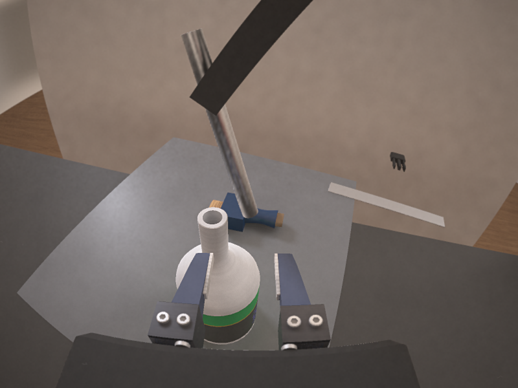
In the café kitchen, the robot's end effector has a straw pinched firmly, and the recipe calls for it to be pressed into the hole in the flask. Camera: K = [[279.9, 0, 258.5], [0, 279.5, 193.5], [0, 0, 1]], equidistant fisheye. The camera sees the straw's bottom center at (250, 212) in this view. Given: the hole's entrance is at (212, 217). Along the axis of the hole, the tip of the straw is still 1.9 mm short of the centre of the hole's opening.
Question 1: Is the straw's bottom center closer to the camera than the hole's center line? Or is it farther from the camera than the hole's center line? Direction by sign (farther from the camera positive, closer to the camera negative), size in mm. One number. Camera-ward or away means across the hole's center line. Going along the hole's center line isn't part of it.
+2
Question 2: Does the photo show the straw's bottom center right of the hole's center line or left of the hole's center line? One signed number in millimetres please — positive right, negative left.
+21
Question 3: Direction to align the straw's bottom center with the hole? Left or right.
left
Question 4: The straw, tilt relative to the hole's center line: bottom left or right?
right
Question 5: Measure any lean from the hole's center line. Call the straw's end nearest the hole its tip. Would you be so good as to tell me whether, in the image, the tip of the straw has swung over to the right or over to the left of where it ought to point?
It has swung 16° over to the right.
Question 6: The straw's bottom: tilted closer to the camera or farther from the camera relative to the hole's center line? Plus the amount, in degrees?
closer, 4 degrees
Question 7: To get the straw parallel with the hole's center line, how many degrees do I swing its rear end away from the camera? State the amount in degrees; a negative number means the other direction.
-4
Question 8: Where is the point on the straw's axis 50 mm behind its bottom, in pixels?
(223, 133)
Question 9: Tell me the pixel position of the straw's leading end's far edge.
(249, 207)
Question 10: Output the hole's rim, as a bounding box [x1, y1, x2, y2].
[202, 210, 222, 224]
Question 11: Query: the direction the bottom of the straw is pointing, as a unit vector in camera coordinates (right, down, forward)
[0.23, 0.77, 0.59]
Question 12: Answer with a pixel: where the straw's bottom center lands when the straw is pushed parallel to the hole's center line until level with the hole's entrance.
(250, 214)
